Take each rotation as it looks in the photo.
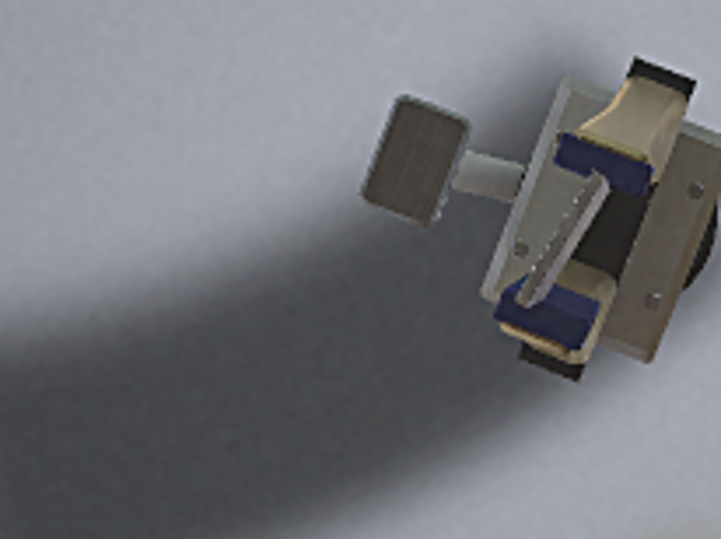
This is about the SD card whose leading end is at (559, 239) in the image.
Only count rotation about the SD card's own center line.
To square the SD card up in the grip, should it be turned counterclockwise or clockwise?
counterclockwise
